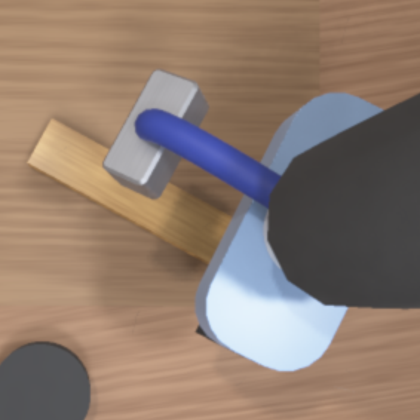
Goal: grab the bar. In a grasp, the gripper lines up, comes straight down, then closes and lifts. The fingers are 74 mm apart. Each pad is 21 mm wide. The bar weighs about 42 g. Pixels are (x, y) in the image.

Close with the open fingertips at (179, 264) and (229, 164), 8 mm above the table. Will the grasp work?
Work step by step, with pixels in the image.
Way in: clear.
The fingers overlap it by 6 mm from their tips.
Width at the pads: 34 mm
Once gripped, the pads press on it head-on.
Weight: about 42 g
Center of mass: (139, 196), 44 mm horizontally from the middle of where it's gripped
The pads can hold that.
Answer: Yes
